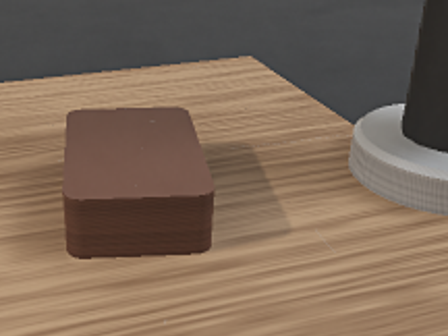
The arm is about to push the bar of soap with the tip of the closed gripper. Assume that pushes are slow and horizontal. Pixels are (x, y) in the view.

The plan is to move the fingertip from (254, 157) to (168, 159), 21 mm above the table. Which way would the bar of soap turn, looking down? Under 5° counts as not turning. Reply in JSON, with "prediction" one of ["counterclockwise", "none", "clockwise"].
{"prediction": "none"}
